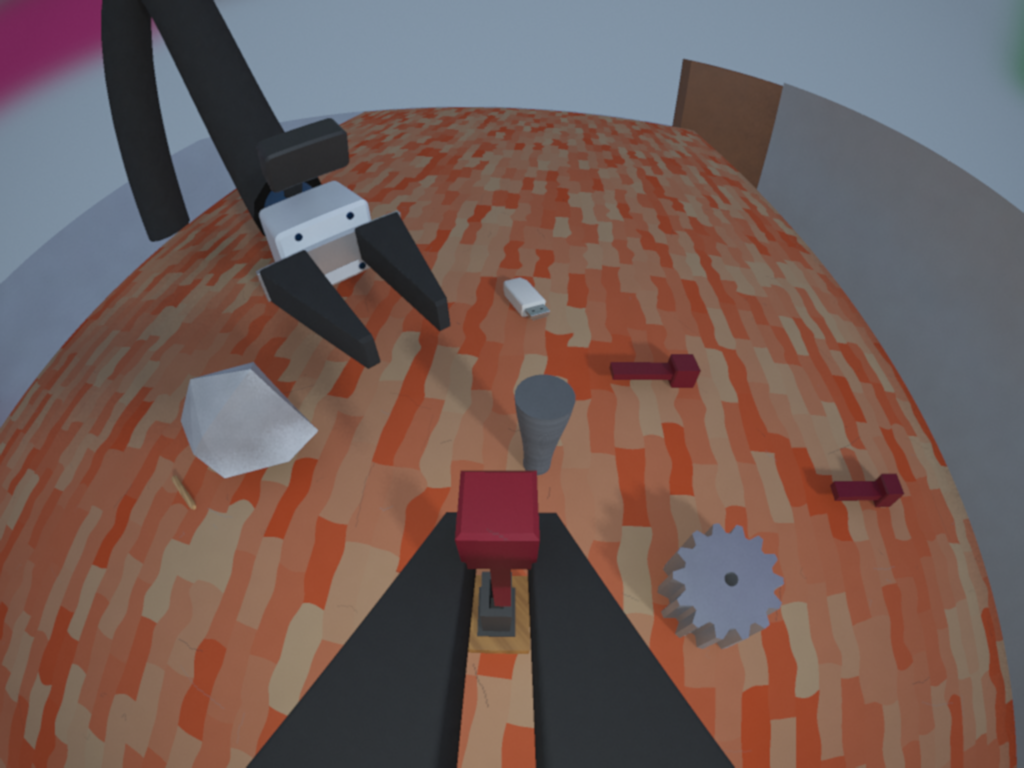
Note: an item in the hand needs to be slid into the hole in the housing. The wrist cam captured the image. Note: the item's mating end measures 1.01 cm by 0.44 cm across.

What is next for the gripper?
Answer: Shift the item 2.0 mm to the left and 4.7 mm further from the camera. Then slide it straight in.
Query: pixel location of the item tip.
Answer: (503, 589)
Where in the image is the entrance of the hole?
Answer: (496, 593)
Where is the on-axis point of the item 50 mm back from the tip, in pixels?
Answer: (498, 508)
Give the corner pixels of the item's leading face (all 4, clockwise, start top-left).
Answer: (495, 572), (511, 572), (511, 606), (494, 606)
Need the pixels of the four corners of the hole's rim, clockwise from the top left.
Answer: (489, 578), (503, 579), (503, 608), (488, 608)
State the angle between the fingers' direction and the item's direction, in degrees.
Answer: 60 degrees
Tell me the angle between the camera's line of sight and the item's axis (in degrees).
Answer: 17 degrees
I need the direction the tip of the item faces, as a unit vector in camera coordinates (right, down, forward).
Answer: [0.00, 0.69, 0.72]
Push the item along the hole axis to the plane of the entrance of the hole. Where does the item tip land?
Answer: (502, 607)
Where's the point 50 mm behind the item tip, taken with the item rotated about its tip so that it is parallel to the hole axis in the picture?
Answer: (505, 508)
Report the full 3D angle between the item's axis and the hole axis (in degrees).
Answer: 1 degree
